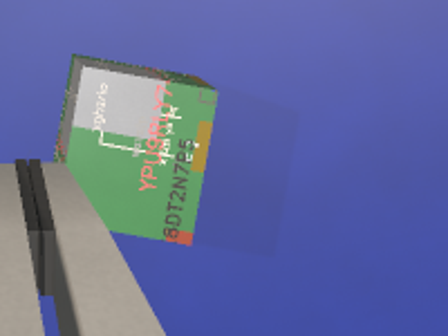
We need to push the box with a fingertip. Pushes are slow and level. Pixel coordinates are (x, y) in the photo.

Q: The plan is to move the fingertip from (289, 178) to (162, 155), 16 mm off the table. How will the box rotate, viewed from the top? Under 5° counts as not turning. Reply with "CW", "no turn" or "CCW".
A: no turn
